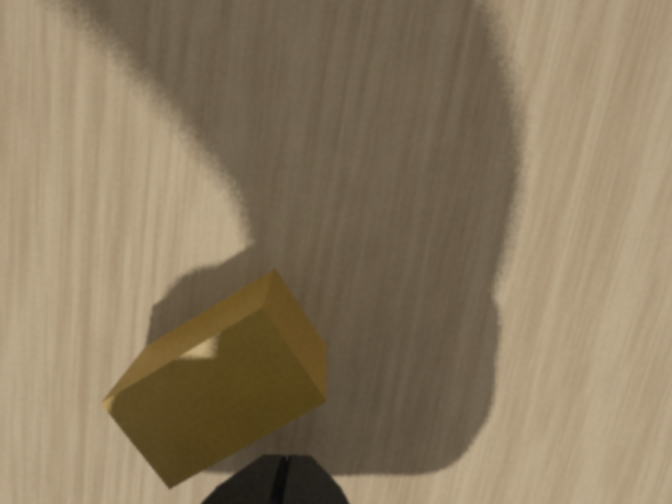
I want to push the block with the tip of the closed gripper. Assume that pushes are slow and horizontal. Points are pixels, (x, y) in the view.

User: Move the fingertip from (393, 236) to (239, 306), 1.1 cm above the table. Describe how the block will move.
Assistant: It slides, and turns counterclockwise by about 30° (seen from above).
